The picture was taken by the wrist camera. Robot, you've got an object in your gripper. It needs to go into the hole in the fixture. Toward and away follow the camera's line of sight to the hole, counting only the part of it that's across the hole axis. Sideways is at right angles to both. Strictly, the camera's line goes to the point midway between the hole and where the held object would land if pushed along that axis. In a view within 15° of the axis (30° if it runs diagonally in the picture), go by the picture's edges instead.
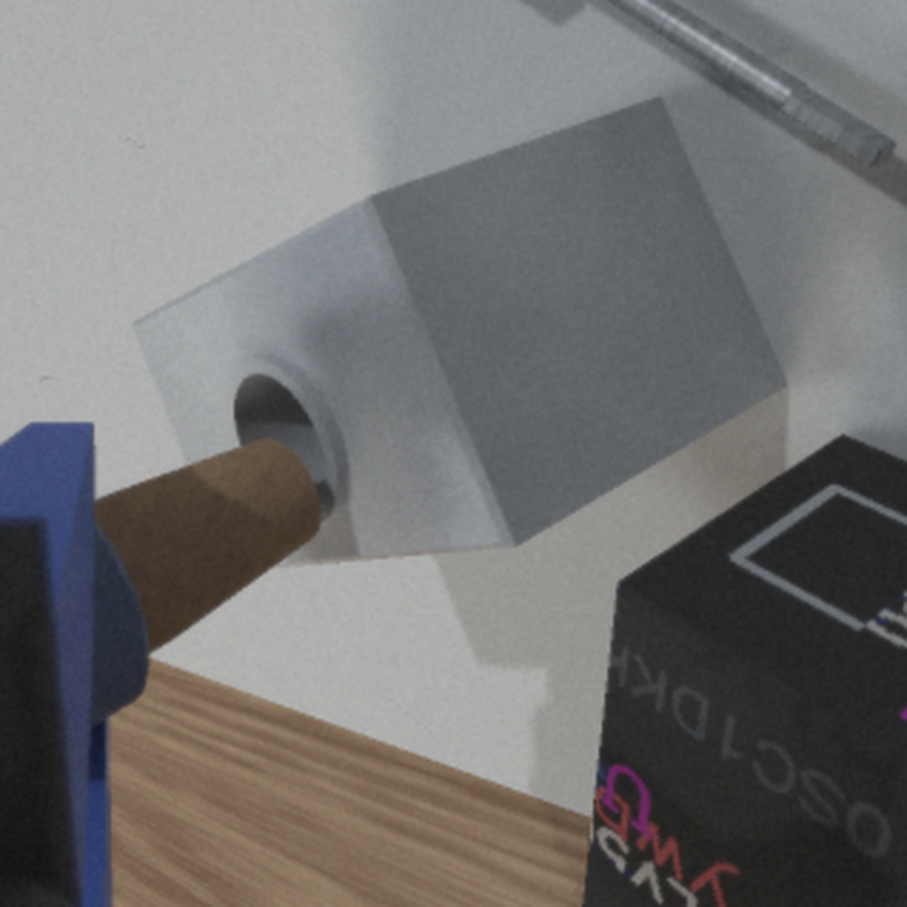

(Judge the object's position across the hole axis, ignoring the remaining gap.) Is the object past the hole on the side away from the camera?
No
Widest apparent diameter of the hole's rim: 149 px
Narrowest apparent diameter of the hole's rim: 75 px
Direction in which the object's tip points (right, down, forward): [0.78, -0.29, 0.55]
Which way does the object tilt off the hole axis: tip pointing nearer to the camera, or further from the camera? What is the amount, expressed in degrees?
2 deg further
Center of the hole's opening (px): (278, 443)
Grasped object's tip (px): (283, 489)
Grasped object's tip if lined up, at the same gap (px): (260, 451)
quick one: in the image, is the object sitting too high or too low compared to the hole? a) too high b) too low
b
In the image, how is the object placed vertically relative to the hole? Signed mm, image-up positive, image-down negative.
-4.7 mm
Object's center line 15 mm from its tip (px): (172, 548)
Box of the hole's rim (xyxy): [233, 373, 326, 513]
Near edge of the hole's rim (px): (313, 425)
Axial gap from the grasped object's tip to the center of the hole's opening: 2.6 mm
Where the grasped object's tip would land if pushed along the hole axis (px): (301, 481)
